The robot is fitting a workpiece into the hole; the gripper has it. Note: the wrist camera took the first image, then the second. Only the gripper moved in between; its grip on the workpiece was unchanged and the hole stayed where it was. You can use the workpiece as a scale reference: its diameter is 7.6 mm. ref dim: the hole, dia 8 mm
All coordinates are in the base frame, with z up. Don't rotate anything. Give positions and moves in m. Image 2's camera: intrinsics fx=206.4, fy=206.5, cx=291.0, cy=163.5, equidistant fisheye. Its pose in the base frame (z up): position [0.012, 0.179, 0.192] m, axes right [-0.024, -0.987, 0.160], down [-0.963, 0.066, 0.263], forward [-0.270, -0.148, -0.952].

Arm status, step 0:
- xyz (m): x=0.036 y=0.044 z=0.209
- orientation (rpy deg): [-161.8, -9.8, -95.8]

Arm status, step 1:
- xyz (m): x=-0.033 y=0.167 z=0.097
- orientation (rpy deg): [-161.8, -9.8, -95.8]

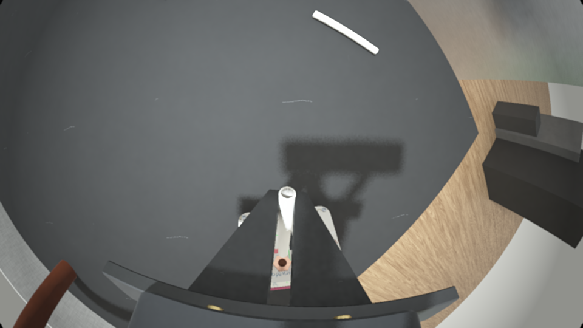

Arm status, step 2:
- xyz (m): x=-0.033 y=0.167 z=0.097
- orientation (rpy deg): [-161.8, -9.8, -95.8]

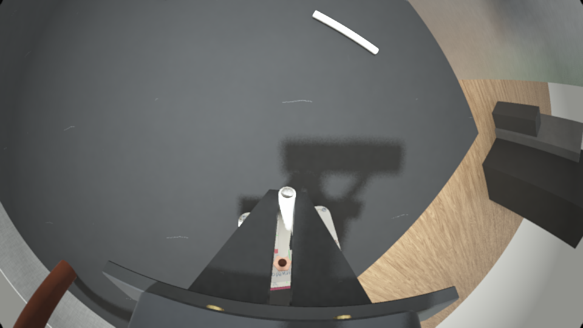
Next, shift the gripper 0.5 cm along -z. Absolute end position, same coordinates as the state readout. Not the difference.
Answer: x=-0.033 y=0.167 z=0.092

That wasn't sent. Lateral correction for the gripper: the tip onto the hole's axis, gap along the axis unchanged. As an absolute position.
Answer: x=-0.033 y=0.167 z=0.097
